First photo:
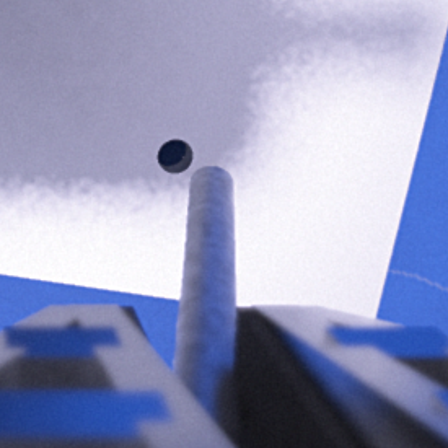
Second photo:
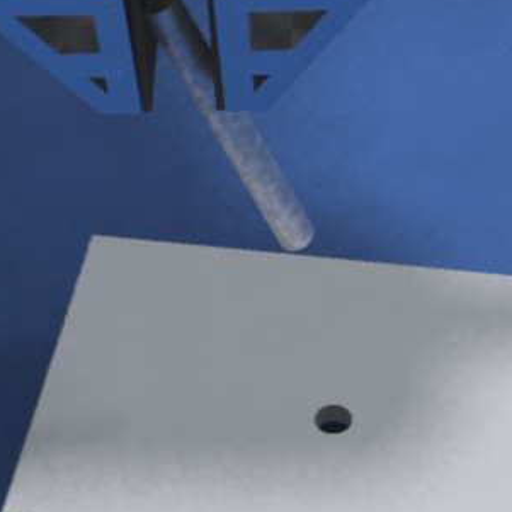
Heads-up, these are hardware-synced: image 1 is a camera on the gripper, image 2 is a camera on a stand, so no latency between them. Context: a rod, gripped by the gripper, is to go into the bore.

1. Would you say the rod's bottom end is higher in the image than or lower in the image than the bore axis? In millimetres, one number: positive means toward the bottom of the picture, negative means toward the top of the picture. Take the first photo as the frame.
-5.9
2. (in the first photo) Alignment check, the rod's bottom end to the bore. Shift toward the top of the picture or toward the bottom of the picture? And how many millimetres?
down, 5.9 mm
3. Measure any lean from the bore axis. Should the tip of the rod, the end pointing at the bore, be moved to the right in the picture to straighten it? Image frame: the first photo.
No
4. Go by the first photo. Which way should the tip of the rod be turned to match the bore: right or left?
Left
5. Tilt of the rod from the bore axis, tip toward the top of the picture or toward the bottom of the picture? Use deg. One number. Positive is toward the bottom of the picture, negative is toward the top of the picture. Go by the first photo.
-7.7
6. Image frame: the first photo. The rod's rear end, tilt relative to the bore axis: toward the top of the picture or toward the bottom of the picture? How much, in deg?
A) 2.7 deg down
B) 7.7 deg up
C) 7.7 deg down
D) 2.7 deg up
C
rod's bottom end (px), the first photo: (211, 185)
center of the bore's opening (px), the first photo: (175, 156)
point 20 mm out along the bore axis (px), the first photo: (219, 205)
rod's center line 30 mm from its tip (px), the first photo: (206, 362)
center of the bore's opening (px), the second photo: (333, 419)
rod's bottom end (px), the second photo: (296, 235)
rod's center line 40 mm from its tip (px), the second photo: (178, 34)
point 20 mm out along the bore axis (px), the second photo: (330, 320)
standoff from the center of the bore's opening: 29.6 mm
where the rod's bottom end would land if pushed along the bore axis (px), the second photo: (303, 386)
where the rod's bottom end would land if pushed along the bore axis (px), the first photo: (148, 117)
